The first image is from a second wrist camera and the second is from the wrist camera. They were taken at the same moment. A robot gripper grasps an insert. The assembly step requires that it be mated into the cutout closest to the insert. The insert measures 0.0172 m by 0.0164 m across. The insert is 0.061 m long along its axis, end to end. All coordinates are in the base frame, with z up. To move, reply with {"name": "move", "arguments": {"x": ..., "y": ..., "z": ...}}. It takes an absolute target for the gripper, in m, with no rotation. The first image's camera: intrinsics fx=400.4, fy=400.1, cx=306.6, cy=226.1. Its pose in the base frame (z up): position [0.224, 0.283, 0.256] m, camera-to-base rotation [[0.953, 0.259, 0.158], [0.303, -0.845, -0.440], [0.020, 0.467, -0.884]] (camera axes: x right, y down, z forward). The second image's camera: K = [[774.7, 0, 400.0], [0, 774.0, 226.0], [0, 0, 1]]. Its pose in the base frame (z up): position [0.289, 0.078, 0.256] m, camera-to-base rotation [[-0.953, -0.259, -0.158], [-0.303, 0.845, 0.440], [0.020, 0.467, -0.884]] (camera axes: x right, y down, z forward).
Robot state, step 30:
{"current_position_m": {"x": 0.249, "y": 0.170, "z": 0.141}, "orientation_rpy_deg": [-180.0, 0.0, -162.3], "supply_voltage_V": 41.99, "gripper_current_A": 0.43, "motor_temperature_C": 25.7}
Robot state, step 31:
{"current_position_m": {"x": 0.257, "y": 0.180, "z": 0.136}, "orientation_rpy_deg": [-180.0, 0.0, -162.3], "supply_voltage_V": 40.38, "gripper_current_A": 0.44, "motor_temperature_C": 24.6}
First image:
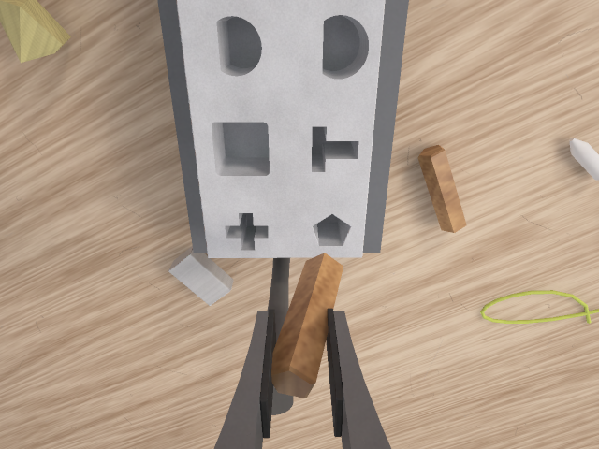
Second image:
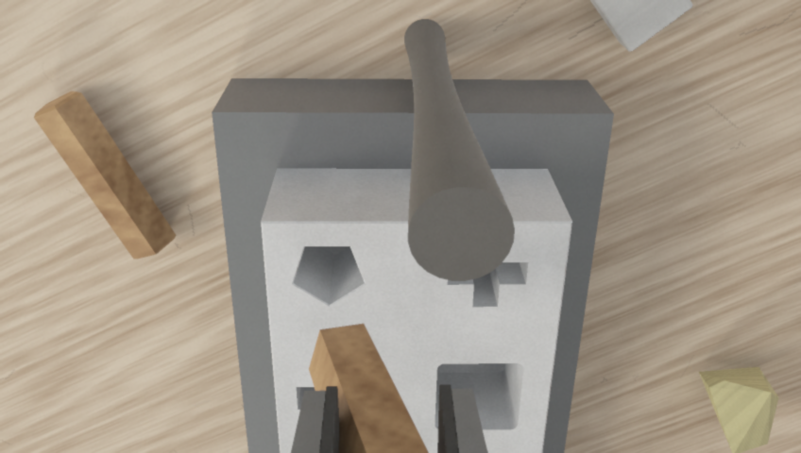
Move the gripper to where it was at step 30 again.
{"name": "move", "arguments": {"x": 0.249, "y": 0.170, "z": 0.141}}
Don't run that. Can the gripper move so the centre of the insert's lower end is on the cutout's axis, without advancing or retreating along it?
{"name": "move", "arguments": {"x": 0.263, "y": 0.181, "z": 0.136}}
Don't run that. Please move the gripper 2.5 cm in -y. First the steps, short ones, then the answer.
Now at {"x": 0.257, "y": 0.180, "z": 0.136}
Move by {"x": 0.000, "y": -0.025, "z": 0.000}
x: 0.257 + 0.000 = 0.257
y: 0.180 - 0.025 = 0.155
z: 0.136 + 0.000 = 0.136
=> {"name": "move", "arguments": {"x": 0.257, "y": 0.155, "z": 0.136}}
